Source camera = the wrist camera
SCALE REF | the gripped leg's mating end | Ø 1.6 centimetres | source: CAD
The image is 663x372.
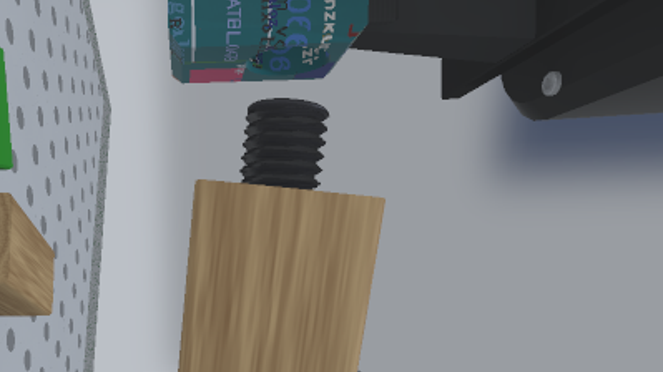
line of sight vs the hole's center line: 72 deg
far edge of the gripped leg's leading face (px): (287, 119)

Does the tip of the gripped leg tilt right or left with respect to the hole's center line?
right

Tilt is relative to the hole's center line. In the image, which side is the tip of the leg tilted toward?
Right
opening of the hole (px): (287, 62)

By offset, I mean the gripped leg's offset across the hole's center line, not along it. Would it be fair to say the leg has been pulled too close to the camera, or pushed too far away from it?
pulled
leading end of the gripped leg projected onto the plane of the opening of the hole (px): (287, 53)

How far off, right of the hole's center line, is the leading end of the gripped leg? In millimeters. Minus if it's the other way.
0
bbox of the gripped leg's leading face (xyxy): [249, 98, 326, 119]
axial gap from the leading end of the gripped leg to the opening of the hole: 10 mm
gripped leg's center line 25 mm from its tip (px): (271, 240)
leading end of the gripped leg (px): (287, 109)
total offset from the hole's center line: 5 mm
